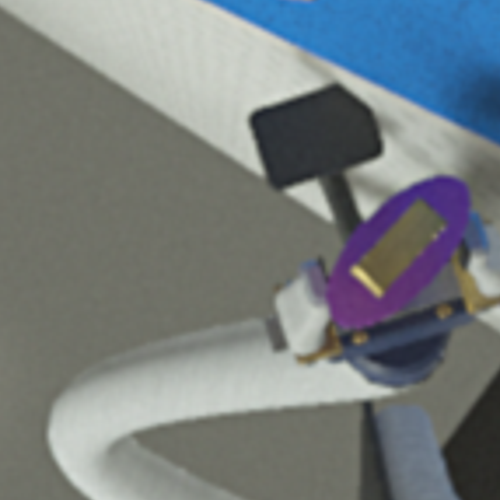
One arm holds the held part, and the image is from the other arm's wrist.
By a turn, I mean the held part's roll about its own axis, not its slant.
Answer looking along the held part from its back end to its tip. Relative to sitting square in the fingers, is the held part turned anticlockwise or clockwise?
Clockwise
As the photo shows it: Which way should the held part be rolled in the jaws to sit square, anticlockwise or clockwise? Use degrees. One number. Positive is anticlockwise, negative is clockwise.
-29.6
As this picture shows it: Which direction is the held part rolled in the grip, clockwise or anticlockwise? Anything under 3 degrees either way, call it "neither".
Anticlockwise
